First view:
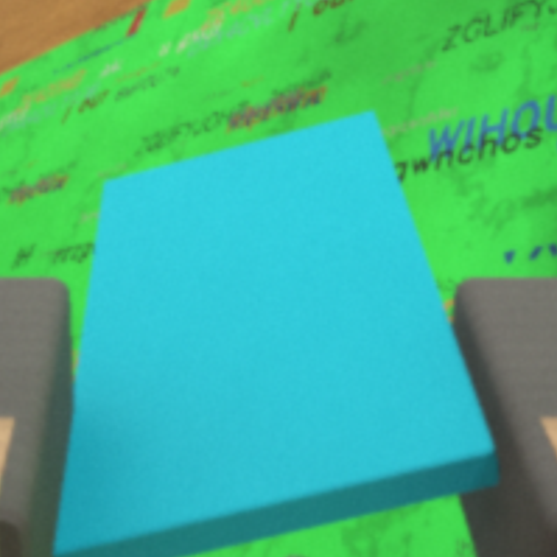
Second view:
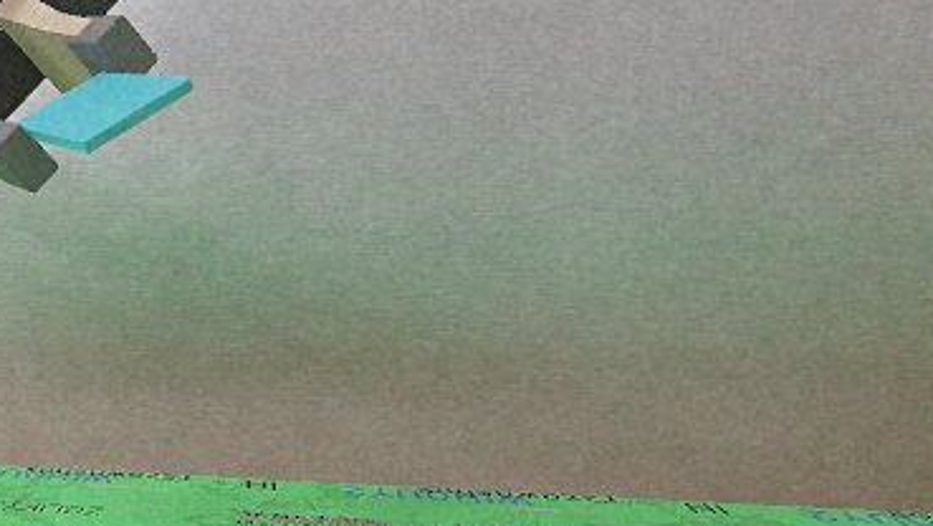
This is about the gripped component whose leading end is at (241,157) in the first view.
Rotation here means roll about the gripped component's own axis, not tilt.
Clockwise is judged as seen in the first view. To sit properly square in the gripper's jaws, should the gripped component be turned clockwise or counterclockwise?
Clockwise

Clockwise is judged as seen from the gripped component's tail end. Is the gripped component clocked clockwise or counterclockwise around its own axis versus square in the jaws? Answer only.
Counterclockwise
